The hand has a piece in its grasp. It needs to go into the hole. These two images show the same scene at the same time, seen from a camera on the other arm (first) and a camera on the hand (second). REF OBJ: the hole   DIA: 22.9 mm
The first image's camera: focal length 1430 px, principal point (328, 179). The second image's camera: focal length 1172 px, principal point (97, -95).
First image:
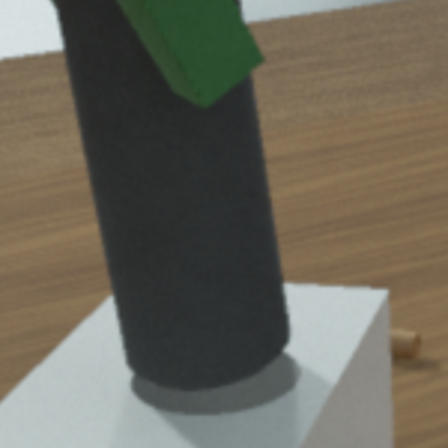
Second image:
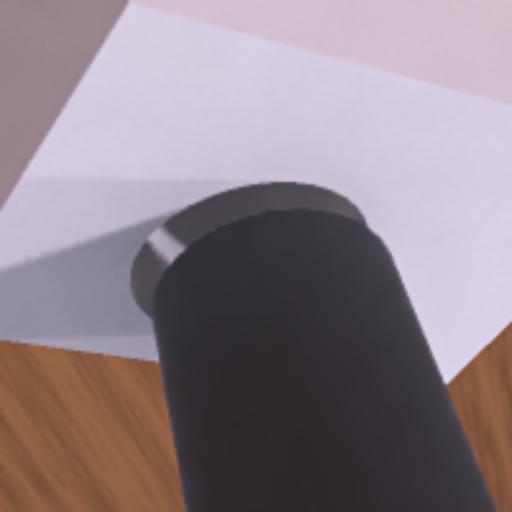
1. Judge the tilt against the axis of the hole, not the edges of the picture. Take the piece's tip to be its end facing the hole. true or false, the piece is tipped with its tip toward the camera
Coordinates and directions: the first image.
false
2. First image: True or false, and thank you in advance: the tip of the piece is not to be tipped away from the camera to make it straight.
True
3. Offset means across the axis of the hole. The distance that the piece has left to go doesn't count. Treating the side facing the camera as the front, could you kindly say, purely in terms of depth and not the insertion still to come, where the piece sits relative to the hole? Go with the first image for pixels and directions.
Behind it
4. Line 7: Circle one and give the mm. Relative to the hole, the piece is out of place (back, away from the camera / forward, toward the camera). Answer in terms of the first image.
Back, away from the camera, 1 mm
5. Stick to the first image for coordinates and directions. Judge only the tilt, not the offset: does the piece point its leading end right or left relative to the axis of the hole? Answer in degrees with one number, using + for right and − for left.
5.2
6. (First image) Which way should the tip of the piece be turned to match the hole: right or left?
Left
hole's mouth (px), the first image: (216, 376)
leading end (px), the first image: (210, 354)
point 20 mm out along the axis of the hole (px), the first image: (205, 235)
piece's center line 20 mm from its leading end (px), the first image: (186, 217)
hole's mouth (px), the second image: (250, 263)
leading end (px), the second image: (270, 284)
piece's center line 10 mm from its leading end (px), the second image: (297, 378)
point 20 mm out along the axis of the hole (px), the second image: (313, 472)
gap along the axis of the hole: 3 mm
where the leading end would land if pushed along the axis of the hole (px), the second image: (262, 259)
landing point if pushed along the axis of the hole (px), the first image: (211, 373)
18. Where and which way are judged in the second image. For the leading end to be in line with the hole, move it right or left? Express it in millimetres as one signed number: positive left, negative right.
1
